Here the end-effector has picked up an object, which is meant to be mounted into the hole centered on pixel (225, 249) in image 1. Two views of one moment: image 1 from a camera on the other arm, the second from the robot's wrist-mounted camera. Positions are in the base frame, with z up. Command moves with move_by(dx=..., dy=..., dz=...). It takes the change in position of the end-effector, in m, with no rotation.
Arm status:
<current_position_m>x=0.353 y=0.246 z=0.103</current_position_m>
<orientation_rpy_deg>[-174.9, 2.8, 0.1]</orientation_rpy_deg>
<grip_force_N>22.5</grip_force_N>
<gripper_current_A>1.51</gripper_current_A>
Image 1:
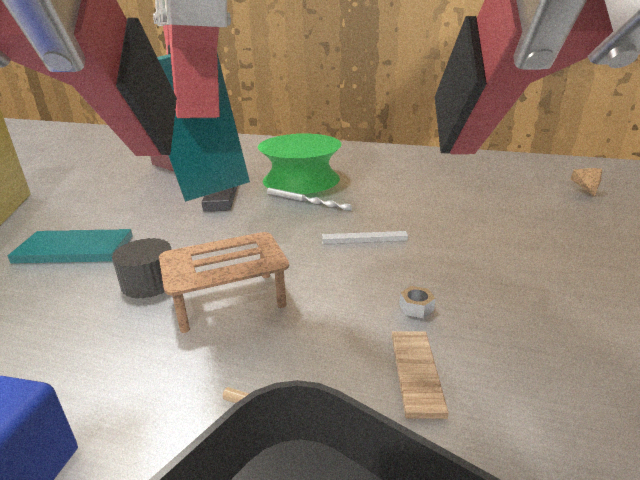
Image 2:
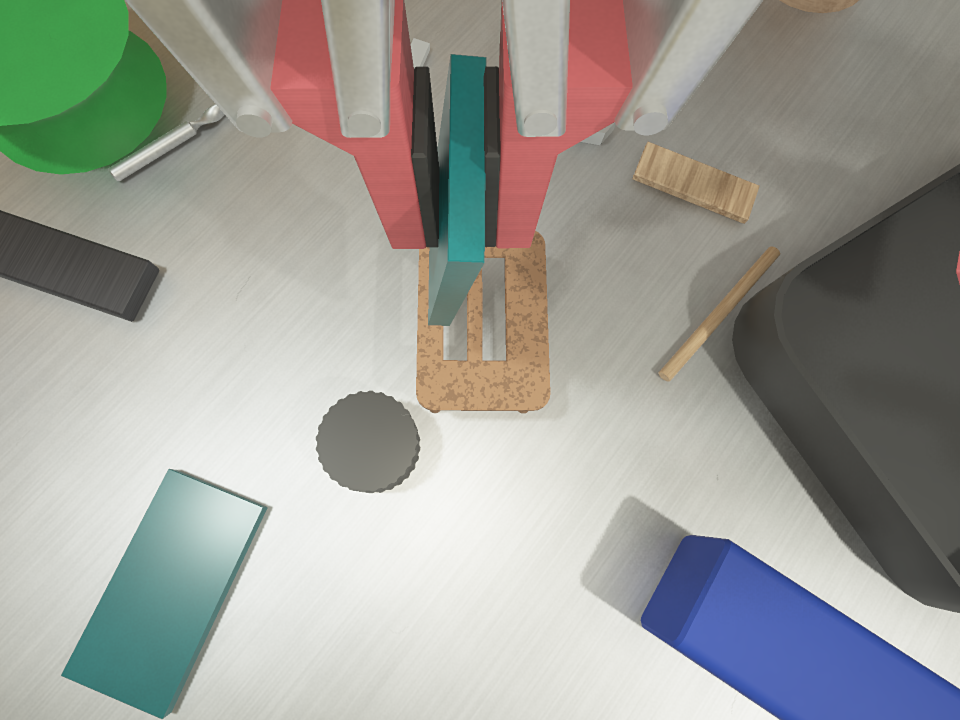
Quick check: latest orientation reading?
[-174.9, 2.8, 0.1]
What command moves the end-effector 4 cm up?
move_by(dx=0.000, dy=0.000, dz=0.040)
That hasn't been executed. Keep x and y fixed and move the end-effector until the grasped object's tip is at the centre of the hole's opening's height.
move_by(dx=0.000, dy=0.000, dz=-0.034)
